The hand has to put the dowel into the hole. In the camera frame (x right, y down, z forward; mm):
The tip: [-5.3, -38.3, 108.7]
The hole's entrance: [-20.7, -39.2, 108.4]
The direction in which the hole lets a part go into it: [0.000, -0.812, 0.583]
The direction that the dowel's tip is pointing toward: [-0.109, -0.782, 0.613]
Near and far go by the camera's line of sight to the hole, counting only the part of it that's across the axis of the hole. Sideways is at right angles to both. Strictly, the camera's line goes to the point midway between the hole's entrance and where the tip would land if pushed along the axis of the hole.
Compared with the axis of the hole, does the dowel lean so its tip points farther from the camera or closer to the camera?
Farther

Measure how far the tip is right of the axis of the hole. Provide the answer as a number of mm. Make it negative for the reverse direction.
+15.2

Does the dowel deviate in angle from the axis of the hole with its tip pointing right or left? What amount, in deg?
6 degrees left
